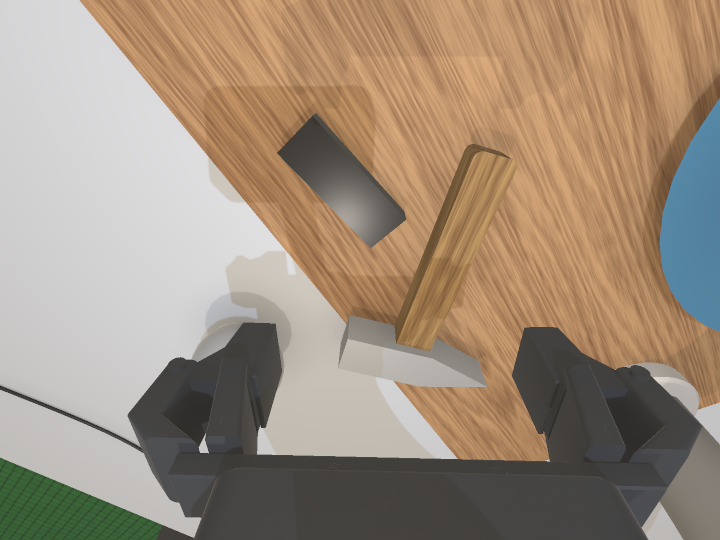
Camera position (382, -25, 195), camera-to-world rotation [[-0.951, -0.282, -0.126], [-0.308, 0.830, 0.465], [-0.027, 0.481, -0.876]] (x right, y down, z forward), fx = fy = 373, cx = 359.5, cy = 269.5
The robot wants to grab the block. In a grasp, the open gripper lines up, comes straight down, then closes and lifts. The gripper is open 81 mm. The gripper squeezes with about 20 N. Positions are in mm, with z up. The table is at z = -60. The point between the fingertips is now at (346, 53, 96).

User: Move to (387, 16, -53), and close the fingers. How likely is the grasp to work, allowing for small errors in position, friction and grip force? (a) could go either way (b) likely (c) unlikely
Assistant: a
